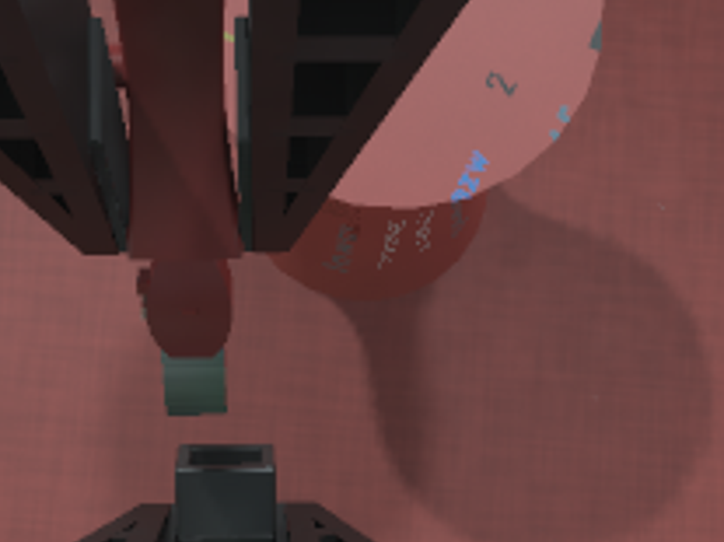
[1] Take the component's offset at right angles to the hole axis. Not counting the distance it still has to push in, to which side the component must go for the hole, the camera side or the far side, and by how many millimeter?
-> To the camera side, 3 mm.

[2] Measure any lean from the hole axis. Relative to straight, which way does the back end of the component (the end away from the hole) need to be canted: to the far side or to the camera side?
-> Far side

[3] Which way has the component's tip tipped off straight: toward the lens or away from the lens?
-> Away from the lens, by 13°.

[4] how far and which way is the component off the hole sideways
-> 3 mm left
